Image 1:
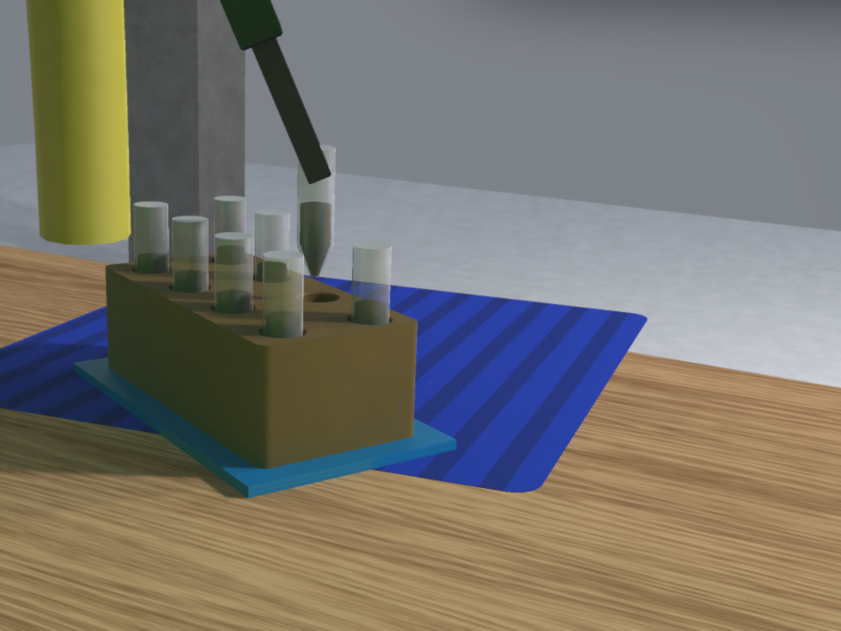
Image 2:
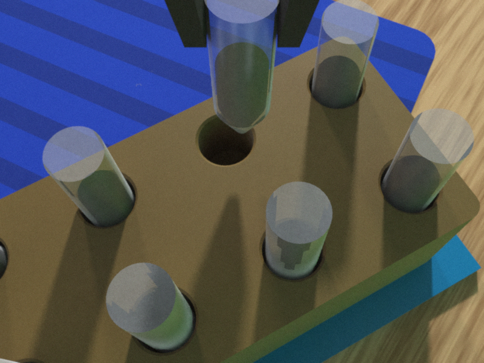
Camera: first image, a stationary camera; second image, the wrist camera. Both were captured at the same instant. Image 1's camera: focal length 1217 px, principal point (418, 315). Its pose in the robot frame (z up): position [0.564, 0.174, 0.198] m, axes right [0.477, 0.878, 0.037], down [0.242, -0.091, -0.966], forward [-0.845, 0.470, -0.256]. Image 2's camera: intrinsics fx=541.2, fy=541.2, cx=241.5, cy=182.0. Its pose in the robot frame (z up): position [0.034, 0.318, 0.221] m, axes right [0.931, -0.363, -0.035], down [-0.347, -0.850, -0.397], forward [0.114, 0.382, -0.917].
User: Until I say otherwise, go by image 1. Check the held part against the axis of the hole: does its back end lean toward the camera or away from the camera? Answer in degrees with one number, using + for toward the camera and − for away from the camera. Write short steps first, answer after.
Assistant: If it were straight, the held part would be seen about 77° from end-on
It's seen about 75° from end-on
Its back end leans 77 - 75 = 2° toward the camera, so its lower end points away from the camera
So: +2
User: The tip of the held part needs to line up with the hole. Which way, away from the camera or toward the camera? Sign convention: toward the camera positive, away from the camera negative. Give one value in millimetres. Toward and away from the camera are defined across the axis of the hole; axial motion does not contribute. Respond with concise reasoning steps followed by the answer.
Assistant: Image 1: lower end at (314, 276), hole at (318, 297)
Image 2: lower end at (241, 127), hole at (225, 139)
Let g be the gap along the axis, d the offset away from image 1's camera, and s the offset to the right in image 1
s ≈ -1.7 mm
In image 1 it looks 9.4 mm out along the axis: 0.97 g + 0.24 d = 9.4
In image 2 it looks 5.6 mm across the axis (right is positive): -0.98 d + 0.18 s = 5.6
Solving: g = 11.2 mm, d = -6.0 mm
So: -6.0
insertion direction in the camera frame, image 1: [-0.04, 0.97, 0.26]
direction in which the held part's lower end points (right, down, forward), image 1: [-0.04, 0.96, 0.29]
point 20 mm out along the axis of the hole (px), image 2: (221, 108)
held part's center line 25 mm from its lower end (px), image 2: (241, 83)
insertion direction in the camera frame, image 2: [0.04, 0.40, 0.92]
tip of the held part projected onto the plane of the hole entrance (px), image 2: (243, 144)
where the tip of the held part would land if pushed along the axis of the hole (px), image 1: (314, 300)
